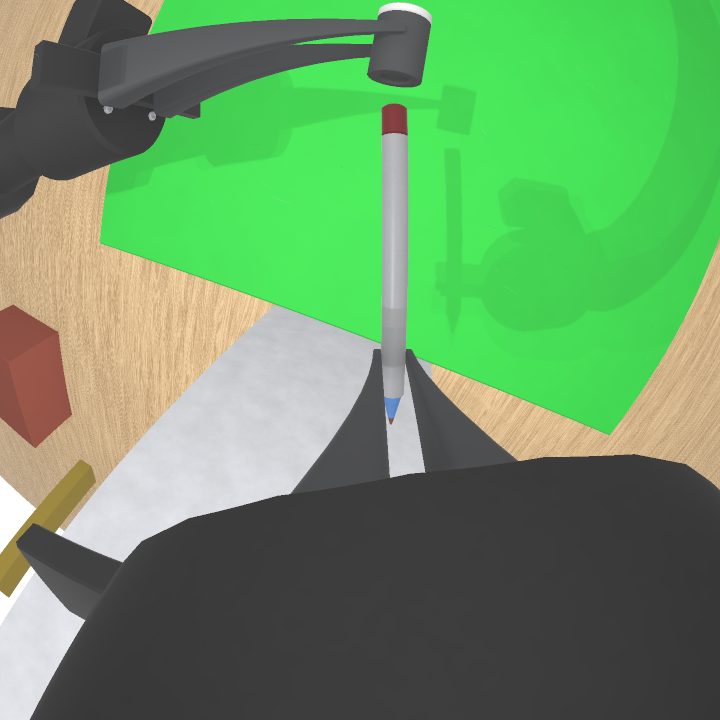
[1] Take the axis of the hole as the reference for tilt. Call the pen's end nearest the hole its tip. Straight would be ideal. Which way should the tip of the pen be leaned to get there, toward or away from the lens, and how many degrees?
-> Toward the lens, 10°
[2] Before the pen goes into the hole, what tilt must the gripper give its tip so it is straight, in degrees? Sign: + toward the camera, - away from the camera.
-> +10°
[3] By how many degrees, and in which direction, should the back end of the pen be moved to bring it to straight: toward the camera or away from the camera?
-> 10°, away from the camera
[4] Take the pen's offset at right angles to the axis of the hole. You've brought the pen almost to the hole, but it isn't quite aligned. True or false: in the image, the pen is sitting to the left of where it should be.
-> False
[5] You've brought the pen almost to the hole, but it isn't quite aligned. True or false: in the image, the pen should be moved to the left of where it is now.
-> True
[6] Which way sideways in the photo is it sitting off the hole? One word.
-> right
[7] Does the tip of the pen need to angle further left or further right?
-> Further right
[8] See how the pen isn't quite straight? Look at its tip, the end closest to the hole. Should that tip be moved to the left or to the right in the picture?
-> Right
